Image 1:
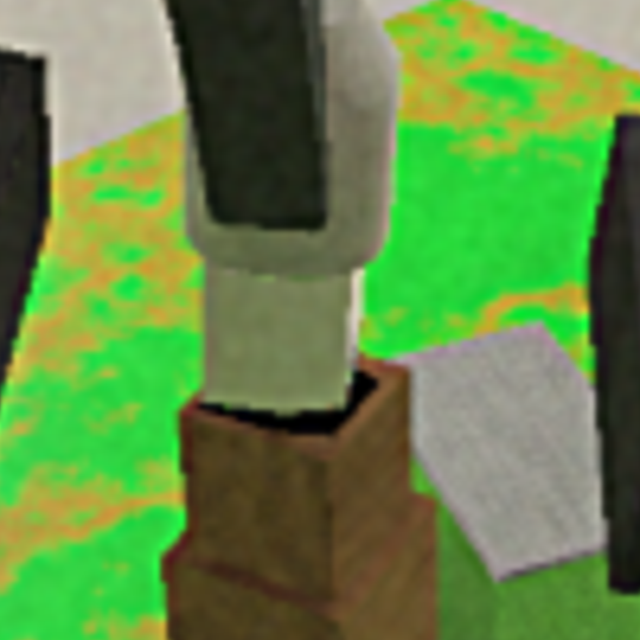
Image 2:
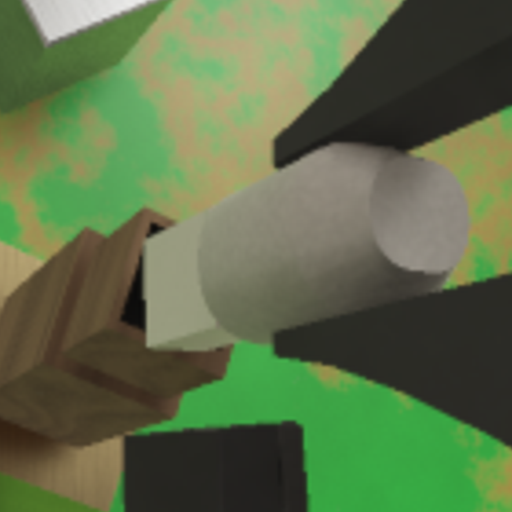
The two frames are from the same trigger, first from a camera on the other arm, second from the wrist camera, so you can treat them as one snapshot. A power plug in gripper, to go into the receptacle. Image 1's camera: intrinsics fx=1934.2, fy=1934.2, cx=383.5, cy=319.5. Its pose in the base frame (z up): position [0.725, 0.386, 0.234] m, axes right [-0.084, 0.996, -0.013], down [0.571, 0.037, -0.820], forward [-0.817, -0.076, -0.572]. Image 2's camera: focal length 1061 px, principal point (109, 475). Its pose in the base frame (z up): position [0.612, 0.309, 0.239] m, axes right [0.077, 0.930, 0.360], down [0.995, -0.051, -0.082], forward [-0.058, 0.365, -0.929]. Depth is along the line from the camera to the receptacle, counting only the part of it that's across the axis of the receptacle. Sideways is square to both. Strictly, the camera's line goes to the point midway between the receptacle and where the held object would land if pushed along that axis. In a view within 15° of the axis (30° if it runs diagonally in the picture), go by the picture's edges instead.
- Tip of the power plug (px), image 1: (283, 369)
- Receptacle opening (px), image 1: (294, 389)
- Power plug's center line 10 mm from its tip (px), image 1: (285, 281)
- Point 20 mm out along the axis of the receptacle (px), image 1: (285, 203)
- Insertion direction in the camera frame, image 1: [0.01, 0.82, 0.57]
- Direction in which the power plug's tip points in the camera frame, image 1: [-0.05, 0.79, 0.62]
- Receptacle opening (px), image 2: (184, 293)
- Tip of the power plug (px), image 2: (192, 298)
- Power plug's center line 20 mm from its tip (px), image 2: (294, 261)
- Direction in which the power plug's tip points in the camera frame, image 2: [-0.43, 0.03, 0.90]
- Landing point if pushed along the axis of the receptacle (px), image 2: (180, 305)
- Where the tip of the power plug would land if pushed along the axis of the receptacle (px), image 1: (285, 398)
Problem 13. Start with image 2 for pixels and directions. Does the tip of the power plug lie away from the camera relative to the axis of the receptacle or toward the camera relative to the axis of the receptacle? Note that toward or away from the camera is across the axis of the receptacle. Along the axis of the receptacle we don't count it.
Toward
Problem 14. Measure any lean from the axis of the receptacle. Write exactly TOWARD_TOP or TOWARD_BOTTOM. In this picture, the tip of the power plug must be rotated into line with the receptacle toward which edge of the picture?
TOWARD_BOTTOM
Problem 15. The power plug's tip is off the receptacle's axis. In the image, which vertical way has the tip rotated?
Up
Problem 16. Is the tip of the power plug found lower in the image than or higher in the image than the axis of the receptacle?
Lower
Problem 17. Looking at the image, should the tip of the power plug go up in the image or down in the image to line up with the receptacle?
Up
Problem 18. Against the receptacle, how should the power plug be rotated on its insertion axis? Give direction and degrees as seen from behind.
Clockwise 20°
